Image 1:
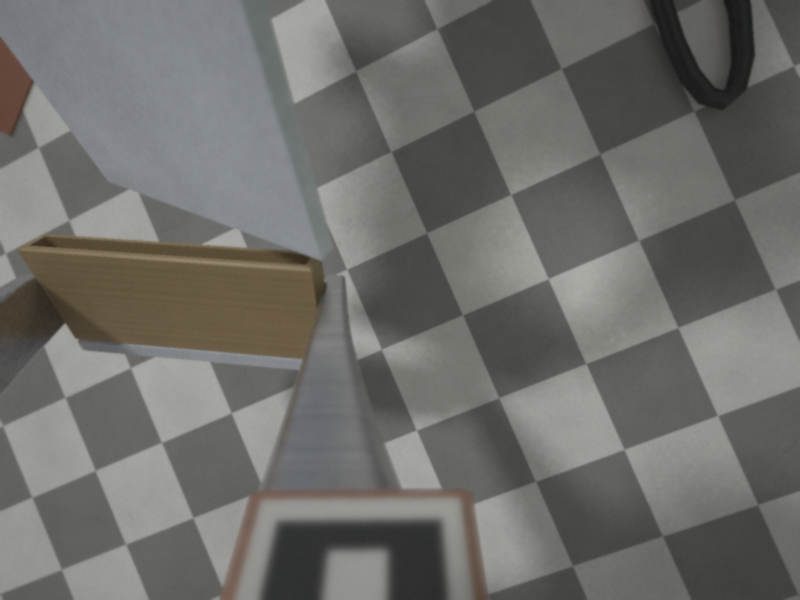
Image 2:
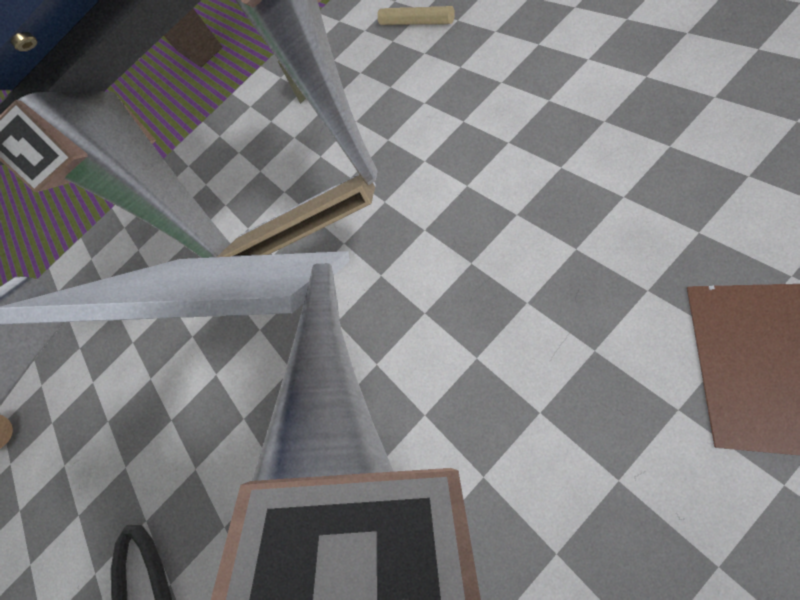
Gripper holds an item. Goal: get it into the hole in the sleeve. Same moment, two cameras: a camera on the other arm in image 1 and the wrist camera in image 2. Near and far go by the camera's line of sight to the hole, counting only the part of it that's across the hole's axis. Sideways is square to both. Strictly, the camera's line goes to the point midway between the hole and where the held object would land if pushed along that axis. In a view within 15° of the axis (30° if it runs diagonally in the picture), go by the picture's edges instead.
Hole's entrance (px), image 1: (169, 250)
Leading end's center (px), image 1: (208, 211)
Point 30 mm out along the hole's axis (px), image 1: (97, 64)
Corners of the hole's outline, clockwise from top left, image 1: (28, 245), (45, 236), (312, 254), (306, 265)
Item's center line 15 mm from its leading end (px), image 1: (163, 131)
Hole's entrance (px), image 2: (288, 234)
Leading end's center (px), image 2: (263, 260)
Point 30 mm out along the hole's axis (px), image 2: (259, 275)
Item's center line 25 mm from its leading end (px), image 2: (223, 276)
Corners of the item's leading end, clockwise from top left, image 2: (180, 259), (348, 251), (349, 261), (181, 268)
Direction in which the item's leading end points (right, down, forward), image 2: [0.05, -0.25, 0.97]
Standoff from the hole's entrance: 7 mm
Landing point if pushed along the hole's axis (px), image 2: (270, 251)
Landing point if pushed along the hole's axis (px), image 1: (218, 247)
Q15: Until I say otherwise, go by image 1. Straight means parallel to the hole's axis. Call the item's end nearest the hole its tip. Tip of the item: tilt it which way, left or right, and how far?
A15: 11° to the left
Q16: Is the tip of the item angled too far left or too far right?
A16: Too far right
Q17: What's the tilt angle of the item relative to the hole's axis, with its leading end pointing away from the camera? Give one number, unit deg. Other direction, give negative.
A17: 10
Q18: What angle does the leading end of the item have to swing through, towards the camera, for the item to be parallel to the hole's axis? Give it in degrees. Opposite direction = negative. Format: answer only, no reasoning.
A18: 10
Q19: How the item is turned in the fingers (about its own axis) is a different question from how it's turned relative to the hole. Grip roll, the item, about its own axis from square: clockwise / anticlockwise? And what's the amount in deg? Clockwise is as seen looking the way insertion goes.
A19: 1 degree anticlockwise
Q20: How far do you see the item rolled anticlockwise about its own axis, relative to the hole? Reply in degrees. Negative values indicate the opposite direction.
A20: -23
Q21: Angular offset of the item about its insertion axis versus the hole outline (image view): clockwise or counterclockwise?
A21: clockwise
